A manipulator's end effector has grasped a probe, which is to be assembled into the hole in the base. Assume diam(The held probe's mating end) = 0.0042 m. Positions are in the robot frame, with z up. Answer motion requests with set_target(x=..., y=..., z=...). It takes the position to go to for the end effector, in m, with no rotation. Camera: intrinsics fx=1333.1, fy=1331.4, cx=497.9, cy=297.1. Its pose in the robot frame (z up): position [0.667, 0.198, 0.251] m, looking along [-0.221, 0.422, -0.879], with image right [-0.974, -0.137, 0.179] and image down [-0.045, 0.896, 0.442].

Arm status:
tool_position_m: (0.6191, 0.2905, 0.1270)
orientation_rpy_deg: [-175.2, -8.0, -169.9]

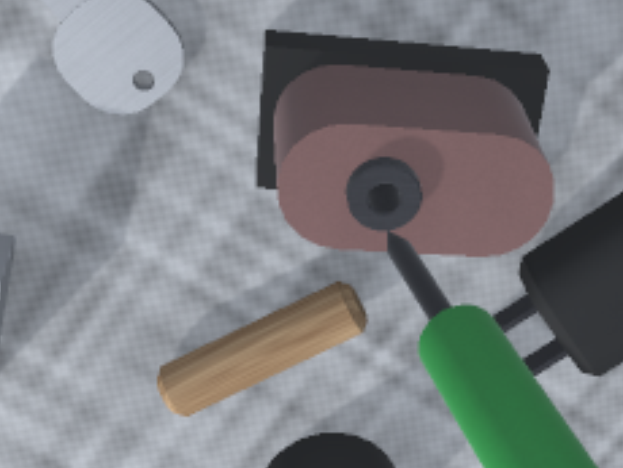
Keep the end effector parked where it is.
set_target(x=0.6191, y=0.2905, z=0.1270)
